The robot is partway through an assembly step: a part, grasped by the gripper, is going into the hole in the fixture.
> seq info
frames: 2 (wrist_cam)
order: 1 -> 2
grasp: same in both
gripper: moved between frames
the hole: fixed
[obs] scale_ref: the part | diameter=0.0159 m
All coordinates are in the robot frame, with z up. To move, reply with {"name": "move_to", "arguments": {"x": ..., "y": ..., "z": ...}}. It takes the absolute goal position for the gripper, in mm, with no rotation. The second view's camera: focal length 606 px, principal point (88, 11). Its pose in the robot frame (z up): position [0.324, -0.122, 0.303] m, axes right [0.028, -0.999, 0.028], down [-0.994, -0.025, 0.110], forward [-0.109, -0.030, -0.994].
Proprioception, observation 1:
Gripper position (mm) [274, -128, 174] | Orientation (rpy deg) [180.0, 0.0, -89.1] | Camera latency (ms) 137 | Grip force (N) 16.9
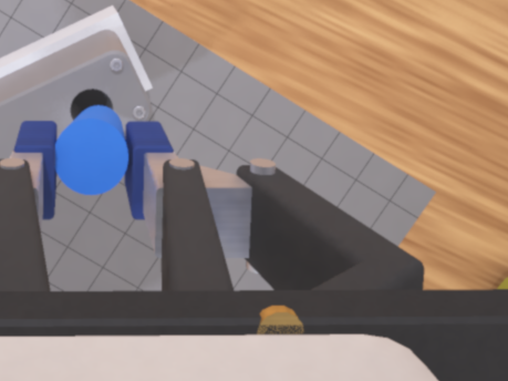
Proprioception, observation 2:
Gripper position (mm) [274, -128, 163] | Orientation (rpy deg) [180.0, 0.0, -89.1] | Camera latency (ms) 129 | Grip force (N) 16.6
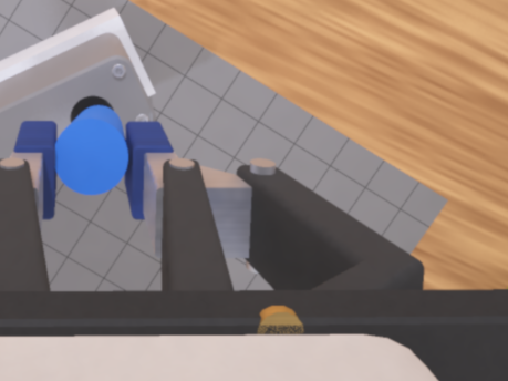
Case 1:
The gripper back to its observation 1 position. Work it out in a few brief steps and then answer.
Now at [274, -128, 163]
Move by [0, 0, 11]
x: 274 + 0 = 274
y: -128 + 0 = -128
z: 163 + 11 = 174
=> {"name": "move_to", "arguments": {"x": 274, "y": -128, "z": 174}}
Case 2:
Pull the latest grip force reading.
16.6 N
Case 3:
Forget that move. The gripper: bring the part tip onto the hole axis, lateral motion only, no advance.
{"name": "move_to", "arguments": {"x": 273, "y": -127, "z": 163}}
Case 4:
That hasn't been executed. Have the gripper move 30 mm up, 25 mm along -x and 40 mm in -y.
{"name": "move_to", "arguments": {"x": 249, "y": -168, "z": 193}}
